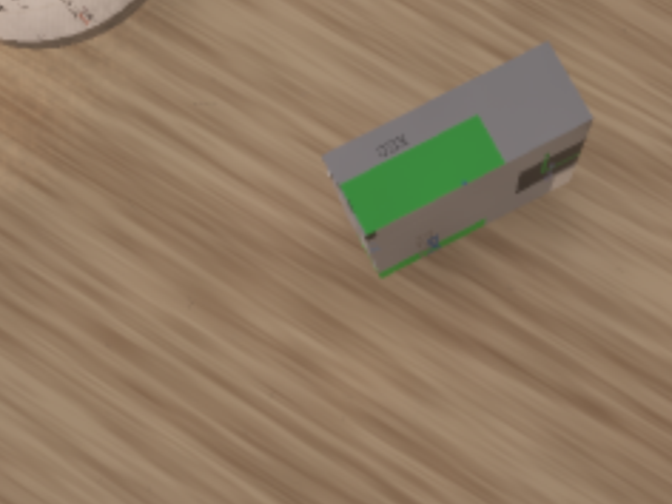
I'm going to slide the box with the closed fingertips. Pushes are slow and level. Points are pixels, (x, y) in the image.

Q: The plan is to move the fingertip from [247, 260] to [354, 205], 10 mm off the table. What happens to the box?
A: It slides along with almost no turn.
